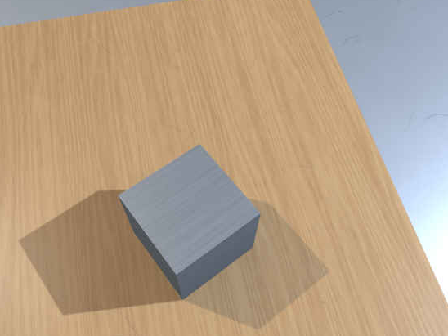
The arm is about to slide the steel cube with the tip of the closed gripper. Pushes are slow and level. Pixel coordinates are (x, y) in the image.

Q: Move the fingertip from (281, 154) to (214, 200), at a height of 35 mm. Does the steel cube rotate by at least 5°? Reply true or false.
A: false
